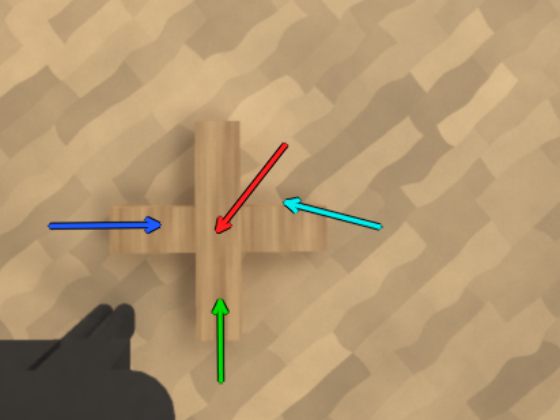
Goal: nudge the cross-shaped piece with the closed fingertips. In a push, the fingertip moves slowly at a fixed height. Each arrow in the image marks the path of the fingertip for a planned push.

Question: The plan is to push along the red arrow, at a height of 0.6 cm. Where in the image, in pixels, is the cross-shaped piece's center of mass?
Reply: [218, 227]

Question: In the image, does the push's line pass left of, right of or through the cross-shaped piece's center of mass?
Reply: Through it

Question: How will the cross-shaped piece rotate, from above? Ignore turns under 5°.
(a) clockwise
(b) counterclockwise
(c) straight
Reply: c
